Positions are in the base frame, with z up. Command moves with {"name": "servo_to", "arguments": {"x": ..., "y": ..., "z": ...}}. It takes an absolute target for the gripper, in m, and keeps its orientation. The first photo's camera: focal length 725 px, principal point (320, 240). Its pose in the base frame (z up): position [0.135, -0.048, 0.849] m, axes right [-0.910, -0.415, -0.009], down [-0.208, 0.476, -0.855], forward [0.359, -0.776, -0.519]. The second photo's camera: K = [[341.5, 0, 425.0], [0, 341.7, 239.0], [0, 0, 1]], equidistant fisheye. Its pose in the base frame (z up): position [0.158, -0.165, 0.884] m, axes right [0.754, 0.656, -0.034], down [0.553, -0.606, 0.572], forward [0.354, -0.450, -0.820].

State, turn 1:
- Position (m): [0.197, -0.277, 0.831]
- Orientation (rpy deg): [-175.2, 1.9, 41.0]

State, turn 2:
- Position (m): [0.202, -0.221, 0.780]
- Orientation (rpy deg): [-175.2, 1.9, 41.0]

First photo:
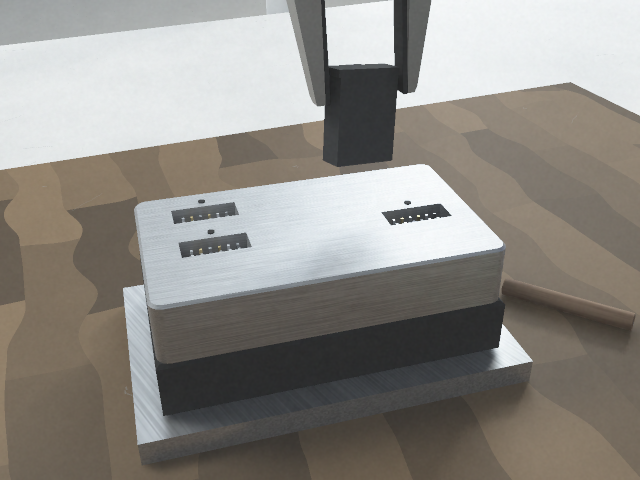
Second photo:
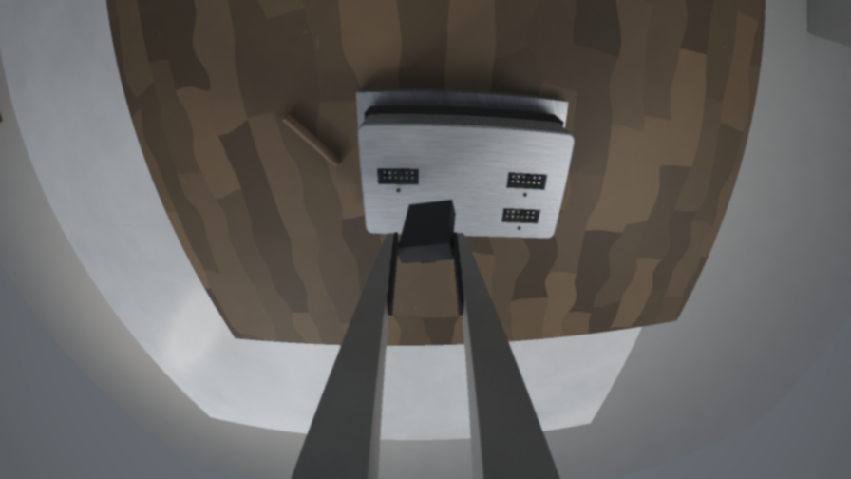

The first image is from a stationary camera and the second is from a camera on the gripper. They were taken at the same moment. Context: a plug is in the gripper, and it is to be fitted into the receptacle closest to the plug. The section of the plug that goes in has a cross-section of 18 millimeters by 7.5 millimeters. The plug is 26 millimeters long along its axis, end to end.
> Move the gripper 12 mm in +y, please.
{"name": "servo_to", "arguments": {"x": 0.202, "y": -0.209, "z": 0.780}}
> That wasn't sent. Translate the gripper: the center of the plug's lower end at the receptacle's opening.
{"name": "servo_to", "arguments": {"x": 0.186, "y": -0.226, "z": 0.764}}
